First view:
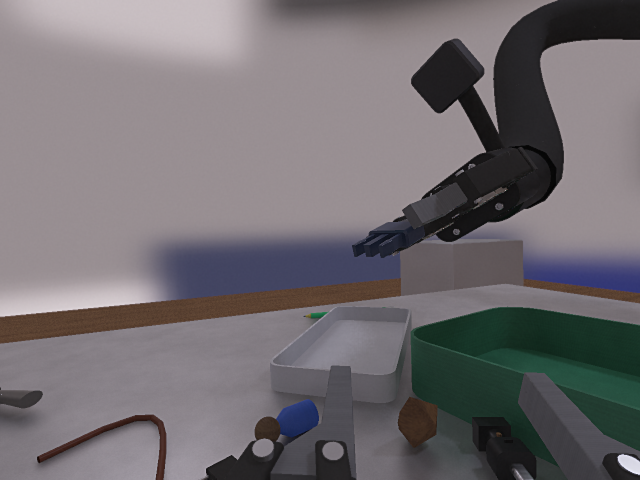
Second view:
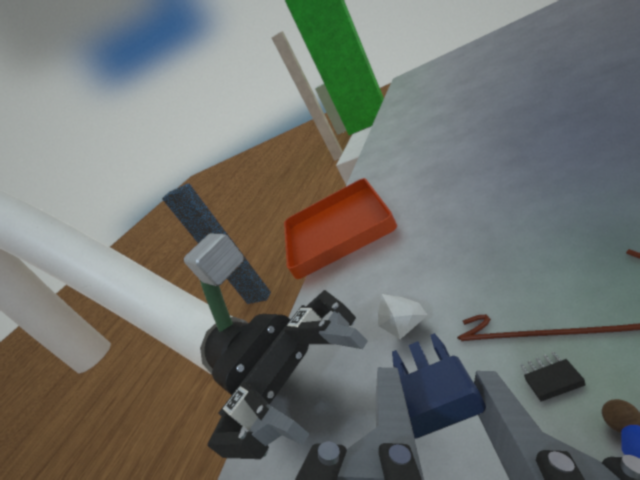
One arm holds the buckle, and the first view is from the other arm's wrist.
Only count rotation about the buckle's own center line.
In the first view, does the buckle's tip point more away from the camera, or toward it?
toward

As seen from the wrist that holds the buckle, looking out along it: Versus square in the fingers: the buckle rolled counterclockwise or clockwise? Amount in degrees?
counterclockwise, 28°

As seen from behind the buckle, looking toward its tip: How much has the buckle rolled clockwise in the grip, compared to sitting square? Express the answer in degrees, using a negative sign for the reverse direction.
-28

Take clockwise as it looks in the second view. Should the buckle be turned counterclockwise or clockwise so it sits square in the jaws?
clockwise

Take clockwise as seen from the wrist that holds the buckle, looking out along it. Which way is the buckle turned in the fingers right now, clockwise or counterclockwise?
counterclockwise
